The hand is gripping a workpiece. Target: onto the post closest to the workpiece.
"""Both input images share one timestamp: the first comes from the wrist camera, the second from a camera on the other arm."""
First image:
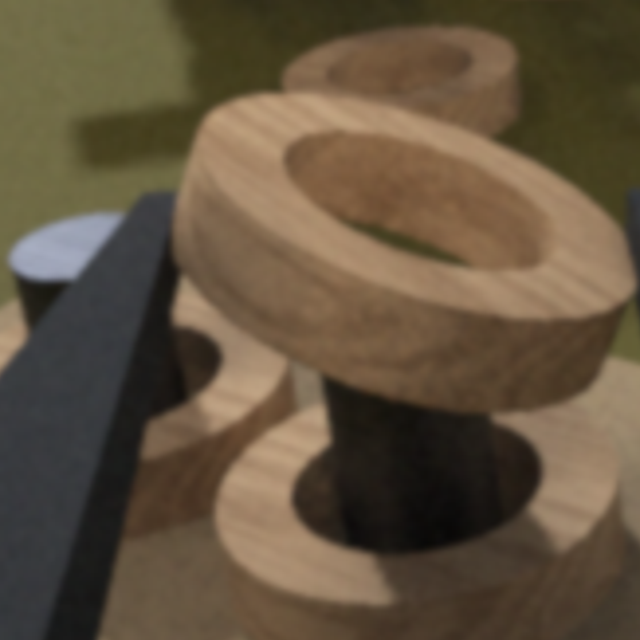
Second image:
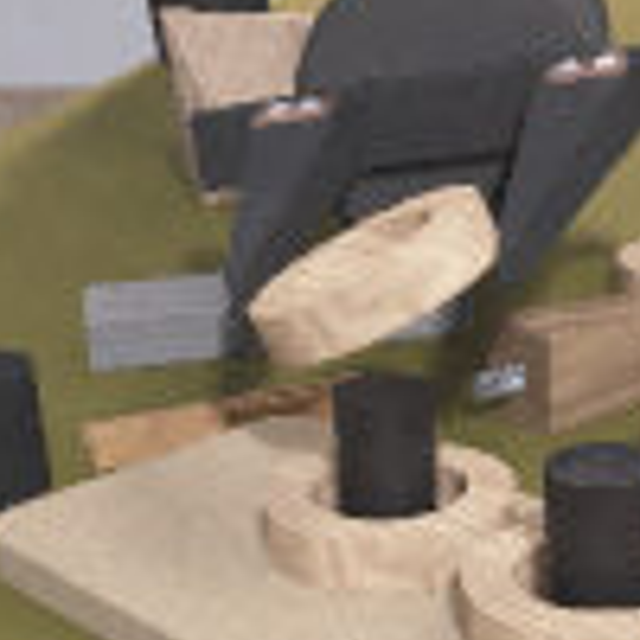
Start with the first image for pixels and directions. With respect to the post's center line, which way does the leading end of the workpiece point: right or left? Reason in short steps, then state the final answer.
Leading end at [391, 288]
10 mm back along its center line: [422, 199]
If it were straight, that would be at [378, 195]
The difference has a component of 43.2 px right
At about 10.41 px/mm, that's 43.2 / 10.41 = 4.1 mm
Its rear end leans asin(4.1 / 10) = 24° that way, so its leading end points left
Answer: left

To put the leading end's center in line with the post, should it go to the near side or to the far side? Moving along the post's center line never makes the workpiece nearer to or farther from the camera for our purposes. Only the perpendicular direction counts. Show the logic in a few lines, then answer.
The first image: leading end at [391, 288], post at [398, 336]
The second image: leading end at [386, 302], post at [383, 390]
Let g be the gap along the axis, d the offset away from the first image's camera, and s the offset to the right in the first image
s ≈ -0.1 mm
In the first image it looks 4.8 mm out along the axis: 0.88 g + 0.47 d = 4.8
In the second image it looks 15.2 mm out along the axis: 0.94 g - 0.34 d + 0.03 s = 15.2
Solving: g = 11.8 mm, d = -12.0 mm
Answer: far side
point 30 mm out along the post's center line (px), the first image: [364, 73]
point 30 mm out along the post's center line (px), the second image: [375, 216]
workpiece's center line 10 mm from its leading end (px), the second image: [360, 251]
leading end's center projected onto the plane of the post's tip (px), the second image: [389, 367]
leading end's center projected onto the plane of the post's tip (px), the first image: [404, 392]
